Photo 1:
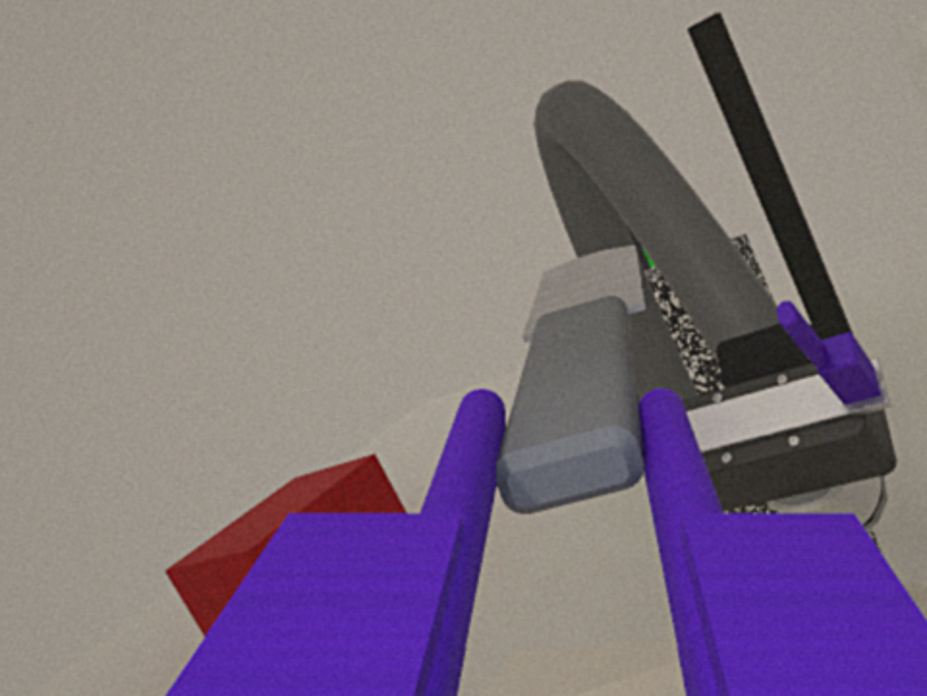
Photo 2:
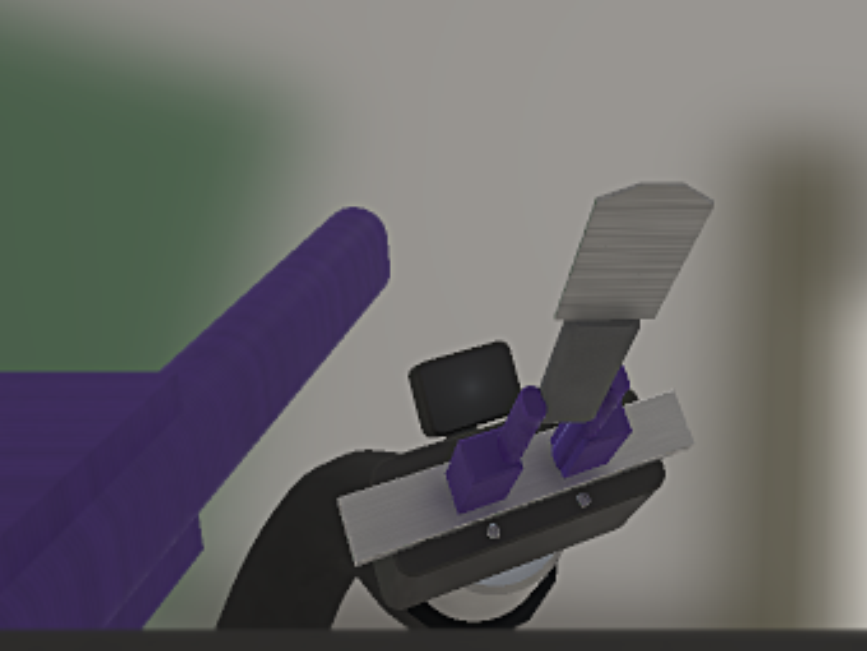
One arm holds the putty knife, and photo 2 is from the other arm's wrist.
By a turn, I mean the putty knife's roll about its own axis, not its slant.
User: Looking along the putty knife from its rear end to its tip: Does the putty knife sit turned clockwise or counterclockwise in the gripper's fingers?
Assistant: Counterclockwise
